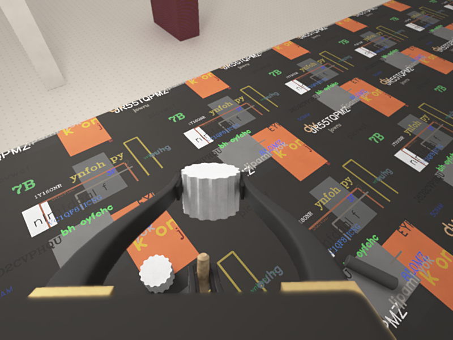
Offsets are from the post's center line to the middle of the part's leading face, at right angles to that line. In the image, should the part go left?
Yes

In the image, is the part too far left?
No

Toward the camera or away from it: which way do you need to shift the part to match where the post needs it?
Toward

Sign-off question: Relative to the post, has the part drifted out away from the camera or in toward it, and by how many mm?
Out away from the camera, 6.2 mm

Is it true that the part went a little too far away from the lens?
Yes
